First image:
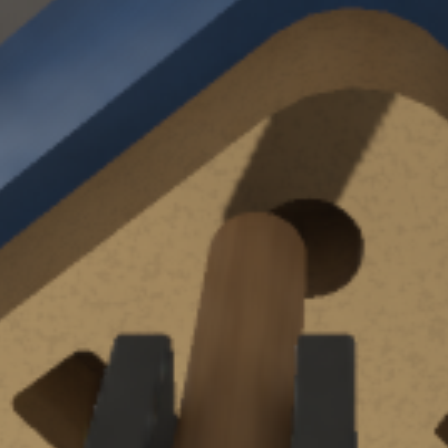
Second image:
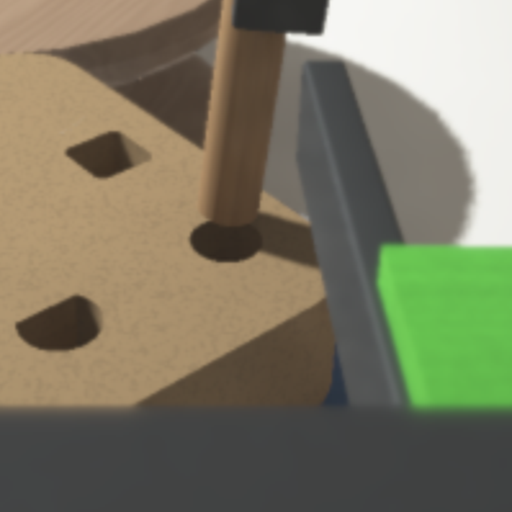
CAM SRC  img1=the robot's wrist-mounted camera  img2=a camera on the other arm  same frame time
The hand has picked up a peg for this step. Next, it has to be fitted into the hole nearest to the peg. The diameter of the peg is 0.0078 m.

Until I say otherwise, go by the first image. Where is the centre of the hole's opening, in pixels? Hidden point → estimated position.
(308, 249)

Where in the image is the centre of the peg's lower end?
(257, 257)

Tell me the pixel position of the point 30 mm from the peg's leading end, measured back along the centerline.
(236, 439)

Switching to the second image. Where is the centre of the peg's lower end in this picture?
(227, 207)

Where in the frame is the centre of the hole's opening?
(226, 240)

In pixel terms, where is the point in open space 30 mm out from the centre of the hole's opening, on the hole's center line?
(233, 22)

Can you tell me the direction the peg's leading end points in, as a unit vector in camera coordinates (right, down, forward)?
[-0.08, 0.85, 0.52]

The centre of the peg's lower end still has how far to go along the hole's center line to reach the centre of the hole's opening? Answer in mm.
2.0 mm

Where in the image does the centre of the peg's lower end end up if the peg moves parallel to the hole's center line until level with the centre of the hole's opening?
(227, 221)

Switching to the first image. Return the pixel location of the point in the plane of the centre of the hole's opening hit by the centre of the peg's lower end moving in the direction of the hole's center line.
(258, 245)

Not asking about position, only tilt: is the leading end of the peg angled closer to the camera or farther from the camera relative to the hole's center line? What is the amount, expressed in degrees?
Farther, 5°

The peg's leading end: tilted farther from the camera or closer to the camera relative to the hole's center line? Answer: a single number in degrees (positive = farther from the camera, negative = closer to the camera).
5

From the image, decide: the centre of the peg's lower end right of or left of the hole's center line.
Left

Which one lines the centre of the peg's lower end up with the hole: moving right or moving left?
Right

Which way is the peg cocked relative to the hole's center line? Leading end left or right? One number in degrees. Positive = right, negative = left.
1

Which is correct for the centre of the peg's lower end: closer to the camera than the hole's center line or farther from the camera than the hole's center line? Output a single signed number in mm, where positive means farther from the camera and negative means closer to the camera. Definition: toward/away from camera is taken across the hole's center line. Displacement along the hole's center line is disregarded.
-0.1
